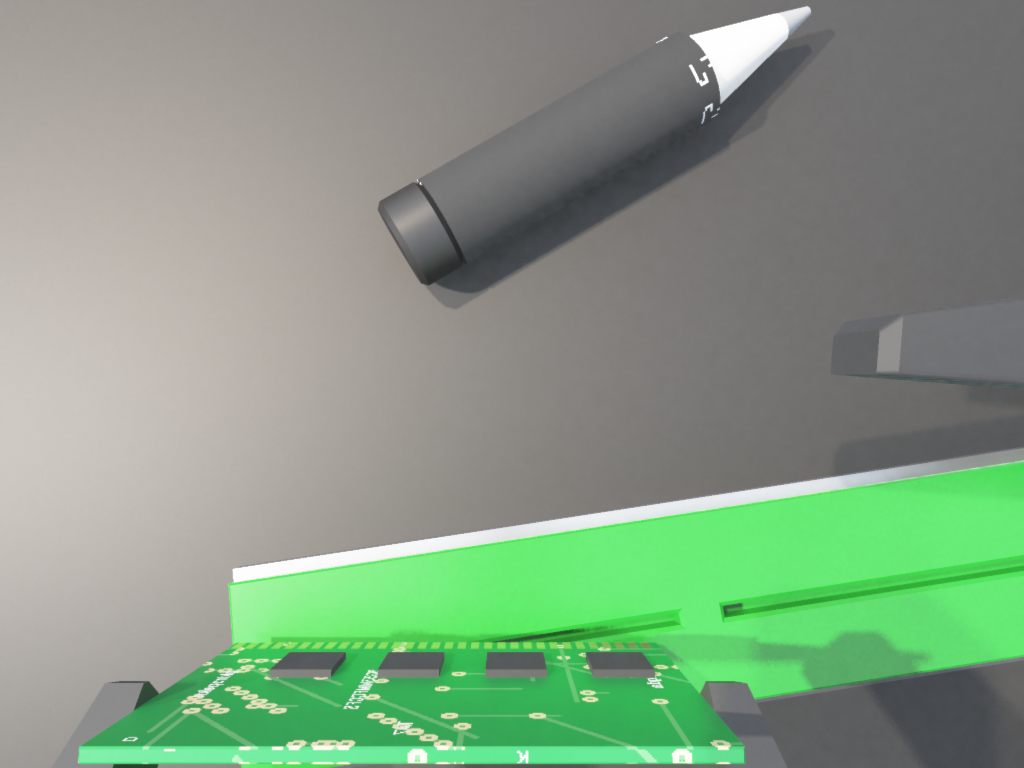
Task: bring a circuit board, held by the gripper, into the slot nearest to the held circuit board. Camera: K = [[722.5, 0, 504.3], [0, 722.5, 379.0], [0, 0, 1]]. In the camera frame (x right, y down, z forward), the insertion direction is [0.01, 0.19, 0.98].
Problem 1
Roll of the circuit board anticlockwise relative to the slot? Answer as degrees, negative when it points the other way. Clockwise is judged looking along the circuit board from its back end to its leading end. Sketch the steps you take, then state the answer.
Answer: Across its leading end, its midline runs from (244, 647) to (648, 647)
Matched to the slot, that would run from (245, 678) to (645, 616)
So it's rolled about 9° clockwise
So: -9

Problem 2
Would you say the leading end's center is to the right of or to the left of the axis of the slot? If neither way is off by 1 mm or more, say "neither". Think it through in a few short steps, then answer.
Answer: Leading end at (446, 647), slot at (481, 650)
Gap along the axis ≈ 4.4 mm
Pushed straight in, it lands at (448, 642)
Its miss has a component of 32.4 px to the left
Scale that way ≈ 6.21 px/mm
Offset = 32.4 / 6.21 = 5.2 mm
So: Left

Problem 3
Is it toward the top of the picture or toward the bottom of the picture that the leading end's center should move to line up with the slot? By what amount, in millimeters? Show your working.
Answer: Leading end at (446, 647), slot at (481, 650)
Gap along the axis ≈ 4.4 mm
Pushed straight in, it lands at (448, 642)
Its miss has a component of 7.5 px toward the top of the picture
Scale that way ≈ 6.54 px/mm
Offset = 7.5 / 6.54 = 1.1 mm
So: Down, 1.1 mm

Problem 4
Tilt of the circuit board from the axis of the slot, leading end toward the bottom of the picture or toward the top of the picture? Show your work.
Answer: Leading end at (446, 647)
30 mm back along its center line: (425, 713)
If it were straight, that would be at (424, 691)
The difference has a component of 21.7 px toward the bottom of the picture
At about 9.34 px/mm, that's 21.7 / 9.34 = 2.3 mm
Its back end leans asin(2.3 / 30) = 4° that way, so its leading end points toward the top of the picture
So: Up

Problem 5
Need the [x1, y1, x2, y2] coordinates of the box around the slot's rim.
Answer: [283, 613, 676, 687]

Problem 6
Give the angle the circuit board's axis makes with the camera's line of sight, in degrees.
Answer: 14°

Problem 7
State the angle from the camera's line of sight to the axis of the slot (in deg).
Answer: 10°

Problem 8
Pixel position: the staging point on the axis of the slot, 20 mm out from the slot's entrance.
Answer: (475, 676)

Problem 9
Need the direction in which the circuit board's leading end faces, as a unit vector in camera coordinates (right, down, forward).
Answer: [0.00, 0.12, 0.99]
